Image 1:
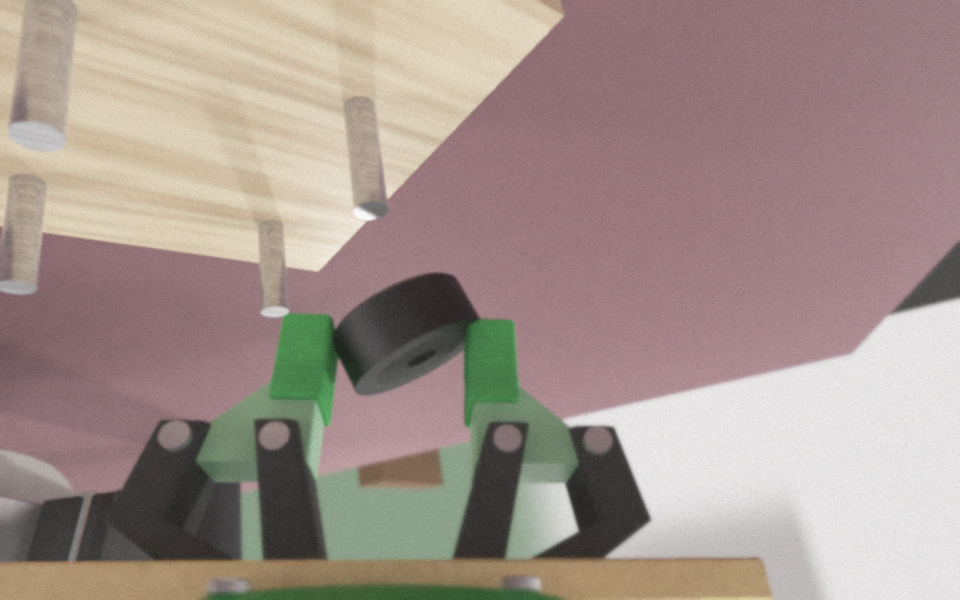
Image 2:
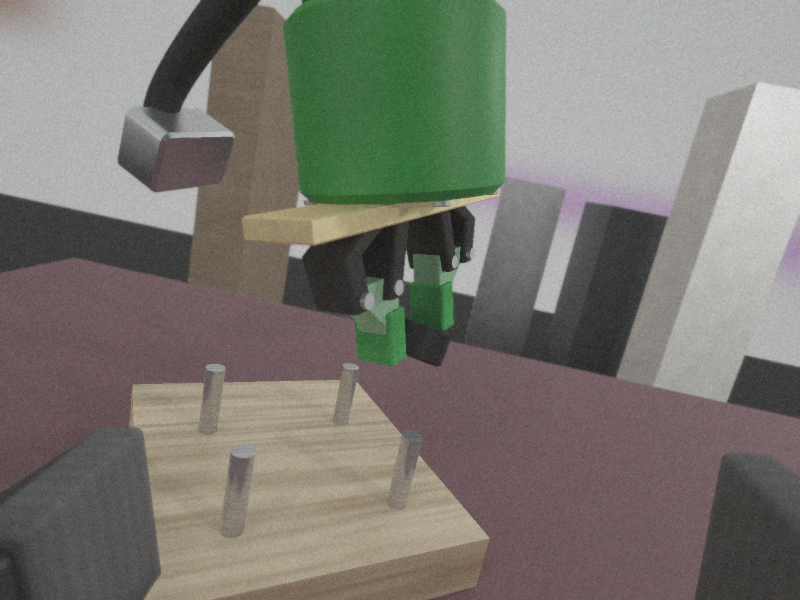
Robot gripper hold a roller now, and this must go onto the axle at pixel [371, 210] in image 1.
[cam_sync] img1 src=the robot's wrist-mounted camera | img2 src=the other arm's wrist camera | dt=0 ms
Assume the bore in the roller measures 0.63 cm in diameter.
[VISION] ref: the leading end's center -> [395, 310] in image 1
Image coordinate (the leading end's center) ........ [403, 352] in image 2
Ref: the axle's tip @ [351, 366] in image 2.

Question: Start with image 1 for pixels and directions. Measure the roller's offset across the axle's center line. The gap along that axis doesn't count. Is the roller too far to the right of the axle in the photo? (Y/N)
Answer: Y

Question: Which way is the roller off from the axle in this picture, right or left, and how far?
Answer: Right, 2.1 mm

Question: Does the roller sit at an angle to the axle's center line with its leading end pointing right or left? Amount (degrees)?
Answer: left, 20 degrees

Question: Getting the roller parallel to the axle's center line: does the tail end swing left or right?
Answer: left

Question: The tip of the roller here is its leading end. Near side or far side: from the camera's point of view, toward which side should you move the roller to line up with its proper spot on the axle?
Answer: Near side

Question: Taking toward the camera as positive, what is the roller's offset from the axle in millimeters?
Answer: -18.2 mm

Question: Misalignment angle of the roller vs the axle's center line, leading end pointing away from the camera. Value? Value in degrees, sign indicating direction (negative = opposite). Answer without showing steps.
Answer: -1
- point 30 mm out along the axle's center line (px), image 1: [390, 378]
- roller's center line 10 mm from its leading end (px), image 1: [419, 354]
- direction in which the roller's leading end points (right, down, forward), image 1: [-0.49, -0.83, 0.26]
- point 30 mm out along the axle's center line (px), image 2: [366, 286]
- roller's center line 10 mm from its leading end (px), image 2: [413, 325]
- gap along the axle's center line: 11.6 mm
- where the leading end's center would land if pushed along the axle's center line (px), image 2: [396, 383]
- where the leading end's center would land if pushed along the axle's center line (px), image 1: [388, 257]

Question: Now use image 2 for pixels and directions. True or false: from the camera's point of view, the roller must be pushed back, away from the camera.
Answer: True

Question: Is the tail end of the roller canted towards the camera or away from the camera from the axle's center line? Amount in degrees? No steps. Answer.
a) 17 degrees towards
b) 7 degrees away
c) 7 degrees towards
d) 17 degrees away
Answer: d

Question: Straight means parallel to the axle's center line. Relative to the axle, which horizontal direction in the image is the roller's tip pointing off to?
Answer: Left

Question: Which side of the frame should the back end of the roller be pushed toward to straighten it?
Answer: Left
